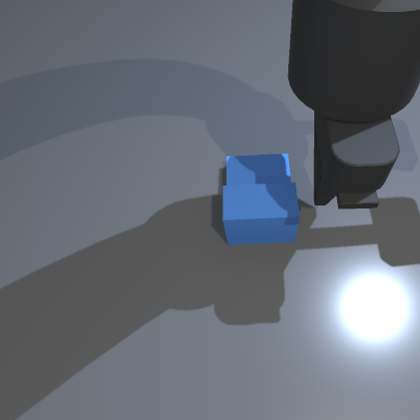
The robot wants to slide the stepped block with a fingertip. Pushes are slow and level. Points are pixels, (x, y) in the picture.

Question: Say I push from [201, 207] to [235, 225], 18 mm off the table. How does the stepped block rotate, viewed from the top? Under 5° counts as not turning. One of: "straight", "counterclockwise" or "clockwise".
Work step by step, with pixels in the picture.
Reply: In the picture, it goes mostly right.
The center of mass is at [259, 201].
The push's line passes below the center of mass.
Pushing right, below the center of mass, turns it counterclockwise.
Answer: counterclockwise
